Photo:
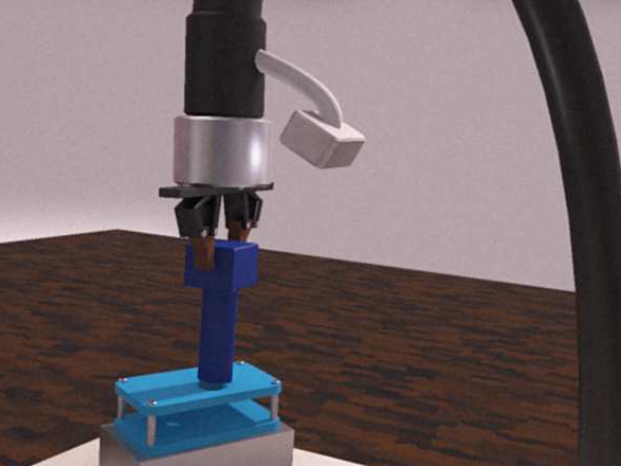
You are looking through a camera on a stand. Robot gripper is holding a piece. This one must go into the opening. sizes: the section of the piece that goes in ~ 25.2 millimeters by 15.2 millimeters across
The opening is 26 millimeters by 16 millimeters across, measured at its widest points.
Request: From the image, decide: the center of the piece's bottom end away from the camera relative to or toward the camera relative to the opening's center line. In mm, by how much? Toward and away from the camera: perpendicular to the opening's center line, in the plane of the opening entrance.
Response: Can't tell exactly from this view: somewhere between 6.0 mm toward and 5.0 mm away. A closer look or another angle would help.
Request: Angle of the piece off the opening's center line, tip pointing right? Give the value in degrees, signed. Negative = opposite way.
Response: -1.3
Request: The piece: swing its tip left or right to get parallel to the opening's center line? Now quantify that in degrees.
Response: 1.3 degrees right
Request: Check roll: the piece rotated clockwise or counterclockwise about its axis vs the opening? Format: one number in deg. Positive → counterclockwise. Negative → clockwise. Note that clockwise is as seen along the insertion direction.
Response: 36.0
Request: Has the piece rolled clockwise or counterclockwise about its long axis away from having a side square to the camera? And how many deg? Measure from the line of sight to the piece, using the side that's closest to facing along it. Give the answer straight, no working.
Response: 27.8 degrees clockwise
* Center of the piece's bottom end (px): [214, 379]
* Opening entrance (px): [209, 385]
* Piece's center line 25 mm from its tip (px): [216, 343]
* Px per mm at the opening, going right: 1.5
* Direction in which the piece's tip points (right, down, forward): [-0.08, 0.99, 0.07]
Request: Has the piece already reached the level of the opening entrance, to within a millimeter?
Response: No
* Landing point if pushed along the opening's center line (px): [214, 384]
